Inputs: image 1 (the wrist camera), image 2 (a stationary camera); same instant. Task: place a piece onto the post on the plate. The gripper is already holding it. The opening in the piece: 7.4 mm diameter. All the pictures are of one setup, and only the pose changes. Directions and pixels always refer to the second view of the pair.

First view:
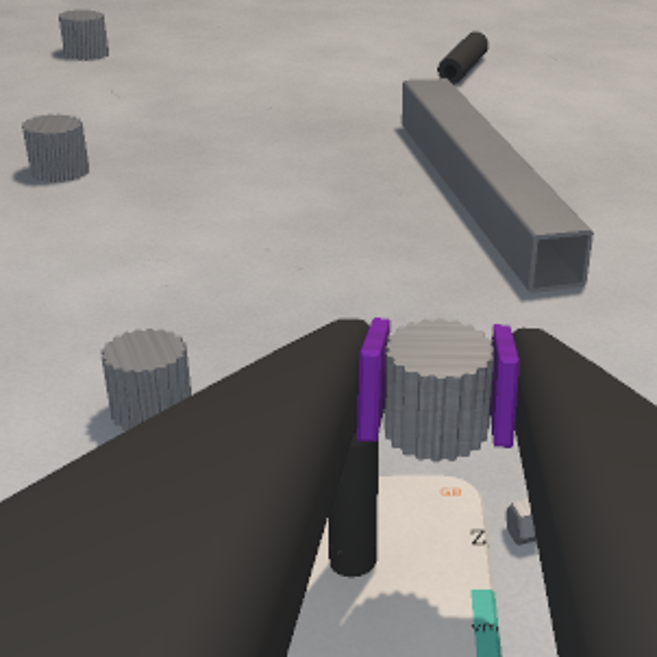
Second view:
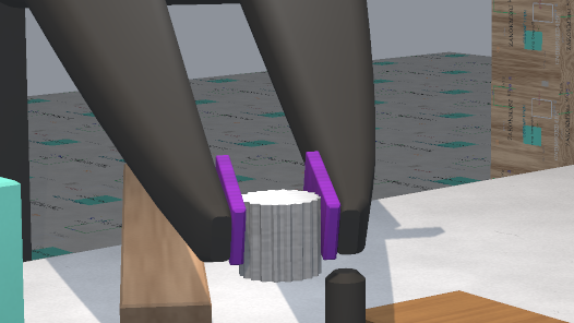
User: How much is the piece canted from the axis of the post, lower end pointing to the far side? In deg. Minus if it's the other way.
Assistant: 0

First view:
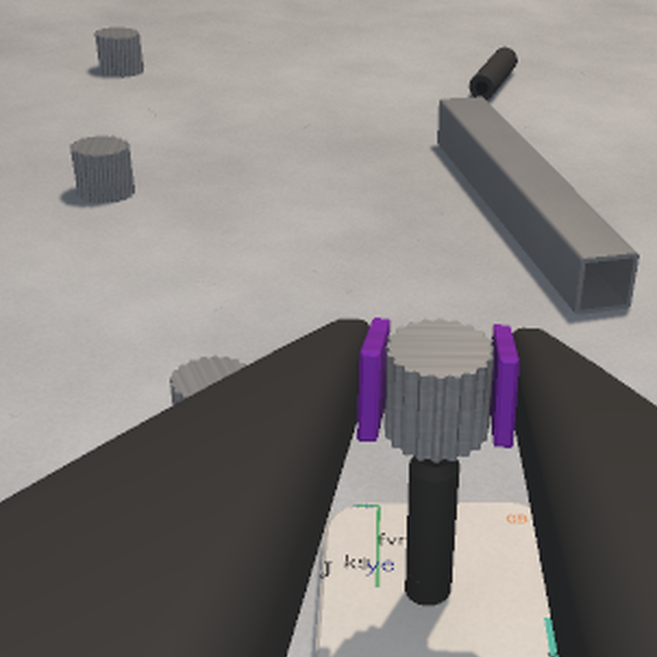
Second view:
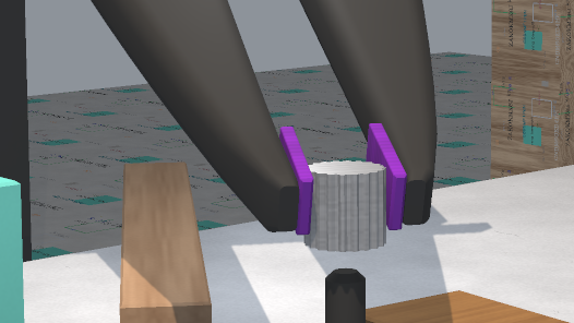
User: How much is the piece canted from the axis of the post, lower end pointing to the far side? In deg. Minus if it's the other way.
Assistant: 0
